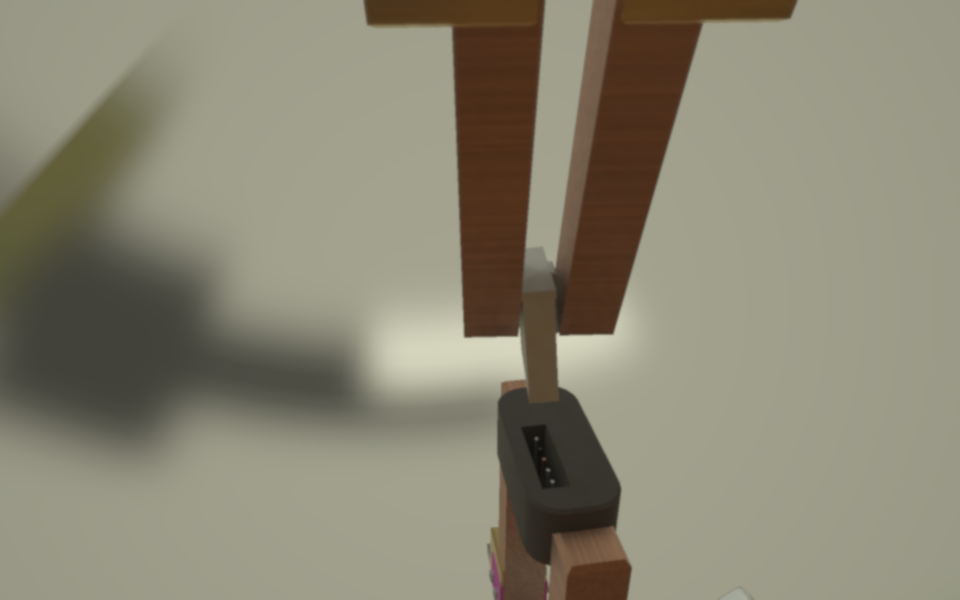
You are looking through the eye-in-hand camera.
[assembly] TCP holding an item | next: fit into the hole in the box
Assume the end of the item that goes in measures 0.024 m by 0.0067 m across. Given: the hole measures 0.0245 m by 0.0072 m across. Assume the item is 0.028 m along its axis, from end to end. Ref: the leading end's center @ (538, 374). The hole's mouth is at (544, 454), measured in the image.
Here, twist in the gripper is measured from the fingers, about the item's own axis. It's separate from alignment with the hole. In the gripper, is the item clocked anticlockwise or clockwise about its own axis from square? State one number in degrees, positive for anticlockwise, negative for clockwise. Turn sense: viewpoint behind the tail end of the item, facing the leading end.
0
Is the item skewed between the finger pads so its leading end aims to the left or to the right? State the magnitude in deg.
4 deg right
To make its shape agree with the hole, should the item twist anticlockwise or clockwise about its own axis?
Anticlockwise
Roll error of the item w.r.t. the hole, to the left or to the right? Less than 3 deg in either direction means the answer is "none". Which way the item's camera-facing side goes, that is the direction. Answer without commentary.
Left
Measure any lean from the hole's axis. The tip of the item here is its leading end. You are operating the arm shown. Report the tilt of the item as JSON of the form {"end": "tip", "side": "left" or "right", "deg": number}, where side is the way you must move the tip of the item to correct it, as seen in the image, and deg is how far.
{"end": "tip", "side": "left", "deg": 5}
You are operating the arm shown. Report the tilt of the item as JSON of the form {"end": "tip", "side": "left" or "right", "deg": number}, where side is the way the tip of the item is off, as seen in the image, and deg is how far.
{"end": "tip", "side": "right", "deg": 5}
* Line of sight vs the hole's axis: 50 deg
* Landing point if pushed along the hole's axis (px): (535, 454)
